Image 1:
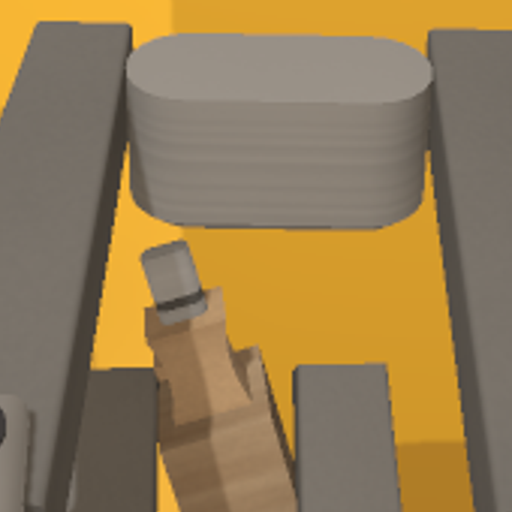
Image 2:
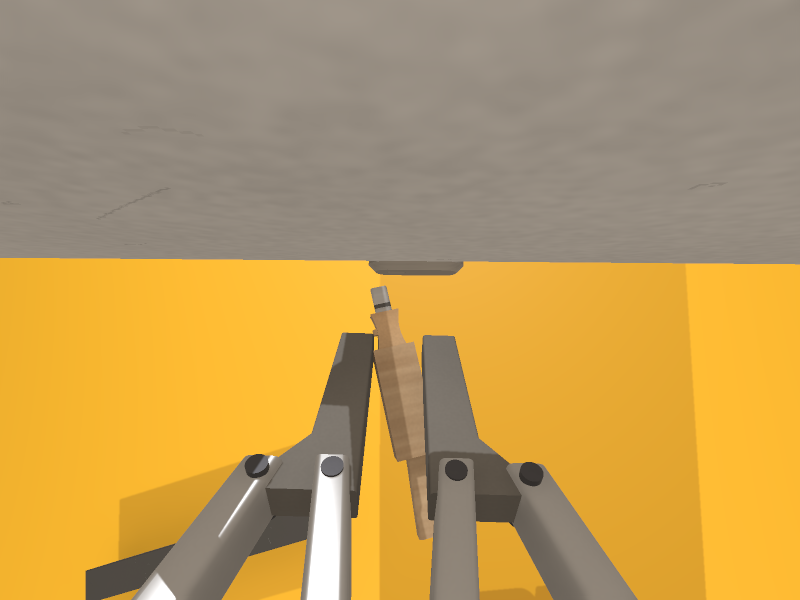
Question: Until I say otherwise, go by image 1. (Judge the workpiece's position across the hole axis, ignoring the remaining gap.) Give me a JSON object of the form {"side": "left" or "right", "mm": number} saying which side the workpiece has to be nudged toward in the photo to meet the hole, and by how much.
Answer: {"side": "right", "mm": 5.4}
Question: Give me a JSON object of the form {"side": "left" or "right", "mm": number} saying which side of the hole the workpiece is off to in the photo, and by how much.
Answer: {"side": "left", "mm": 5.4}
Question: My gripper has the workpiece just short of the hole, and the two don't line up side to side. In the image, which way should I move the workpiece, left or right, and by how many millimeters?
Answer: Right, 5.4 mm
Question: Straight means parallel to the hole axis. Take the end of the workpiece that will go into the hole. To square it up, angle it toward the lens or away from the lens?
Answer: Toward the lens
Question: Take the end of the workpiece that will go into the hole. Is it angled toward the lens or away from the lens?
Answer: Away from the lens
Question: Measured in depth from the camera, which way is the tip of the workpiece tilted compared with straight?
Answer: Away from the camera
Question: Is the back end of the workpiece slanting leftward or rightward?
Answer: It slants rightward.
